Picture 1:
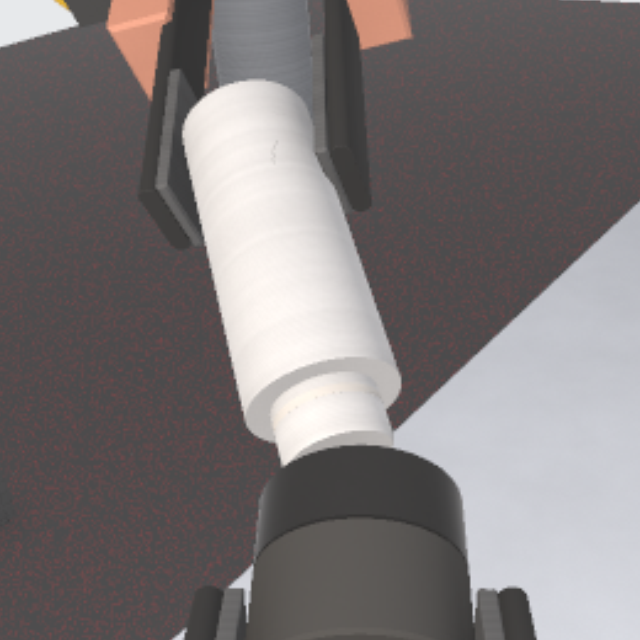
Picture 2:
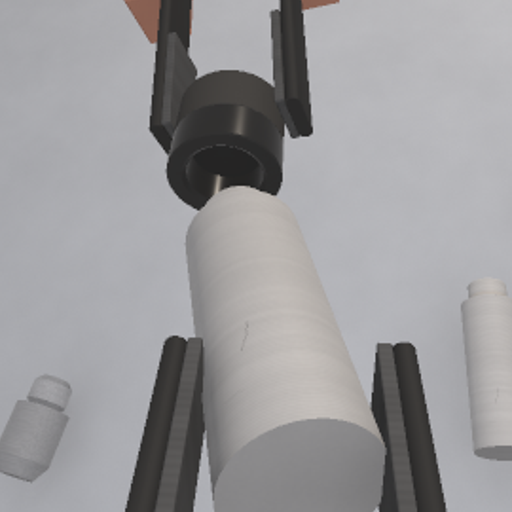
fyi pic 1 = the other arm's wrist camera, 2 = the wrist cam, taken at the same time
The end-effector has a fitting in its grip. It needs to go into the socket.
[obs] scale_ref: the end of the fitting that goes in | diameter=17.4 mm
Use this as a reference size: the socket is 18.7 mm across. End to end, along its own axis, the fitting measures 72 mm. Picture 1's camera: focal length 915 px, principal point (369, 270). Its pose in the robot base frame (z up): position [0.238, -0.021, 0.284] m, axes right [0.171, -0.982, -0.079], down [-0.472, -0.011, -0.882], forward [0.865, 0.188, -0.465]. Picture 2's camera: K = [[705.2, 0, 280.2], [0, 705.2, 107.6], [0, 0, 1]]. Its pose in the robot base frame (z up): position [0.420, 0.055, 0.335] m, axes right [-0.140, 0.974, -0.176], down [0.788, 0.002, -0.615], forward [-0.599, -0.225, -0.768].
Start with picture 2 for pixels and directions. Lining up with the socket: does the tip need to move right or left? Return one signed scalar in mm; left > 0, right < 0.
4

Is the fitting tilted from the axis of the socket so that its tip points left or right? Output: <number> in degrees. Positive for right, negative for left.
-10

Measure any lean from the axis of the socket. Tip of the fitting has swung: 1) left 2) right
1

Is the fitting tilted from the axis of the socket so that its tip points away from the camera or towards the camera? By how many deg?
away, 17°

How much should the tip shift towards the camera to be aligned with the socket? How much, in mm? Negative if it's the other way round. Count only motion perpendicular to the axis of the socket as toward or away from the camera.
2
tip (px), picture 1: (340, 458)
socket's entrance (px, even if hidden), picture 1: (361, 506)
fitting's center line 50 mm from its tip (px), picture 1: (271, 214)
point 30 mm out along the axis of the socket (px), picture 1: (362, 351)
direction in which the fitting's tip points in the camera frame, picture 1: [0.27, 0.77, -0.58]
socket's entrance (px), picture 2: (224, 177)
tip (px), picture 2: (237, 217)
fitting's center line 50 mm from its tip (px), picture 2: (275, 372)
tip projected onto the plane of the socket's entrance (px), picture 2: (240, 184)
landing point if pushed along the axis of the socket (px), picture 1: (338, 520)

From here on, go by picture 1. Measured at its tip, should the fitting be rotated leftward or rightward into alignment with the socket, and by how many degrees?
Leftward, 16°

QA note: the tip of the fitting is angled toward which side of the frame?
Right
